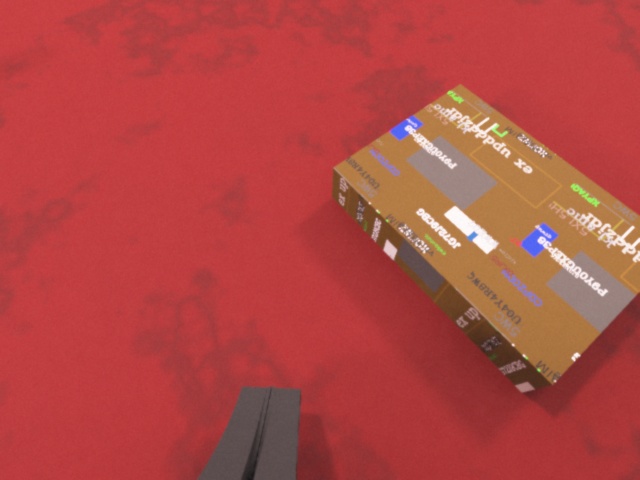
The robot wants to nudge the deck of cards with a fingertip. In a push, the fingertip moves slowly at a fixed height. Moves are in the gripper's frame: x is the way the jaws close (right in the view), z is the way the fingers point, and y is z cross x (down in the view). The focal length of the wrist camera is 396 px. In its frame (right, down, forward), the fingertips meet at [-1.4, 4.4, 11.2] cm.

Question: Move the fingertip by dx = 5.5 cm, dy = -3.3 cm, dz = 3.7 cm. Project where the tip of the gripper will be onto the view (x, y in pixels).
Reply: [448, 247]

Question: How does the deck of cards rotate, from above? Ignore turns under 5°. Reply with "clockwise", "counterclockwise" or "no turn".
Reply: no turn
